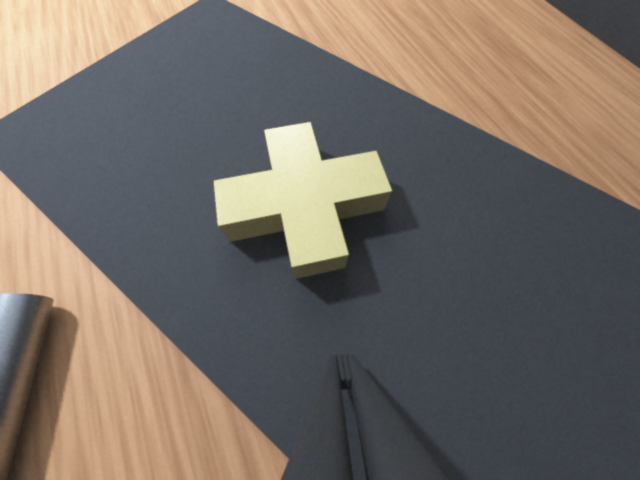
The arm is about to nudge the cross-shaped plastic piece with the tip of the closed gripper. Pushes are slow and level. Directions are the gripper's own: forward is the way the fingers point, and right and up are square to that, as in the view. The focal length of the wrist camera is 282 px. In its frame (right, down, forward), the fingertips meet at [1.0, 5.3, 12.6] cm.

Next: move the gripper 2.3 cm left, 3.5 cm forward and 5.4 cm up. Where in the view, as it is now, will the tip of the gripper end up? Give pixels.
[292, 229]

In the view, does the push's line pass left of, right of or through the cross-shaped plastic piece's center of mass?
Left of it

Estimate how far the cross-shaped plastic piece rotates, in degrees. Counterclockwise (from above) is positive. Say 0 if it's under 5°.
-14
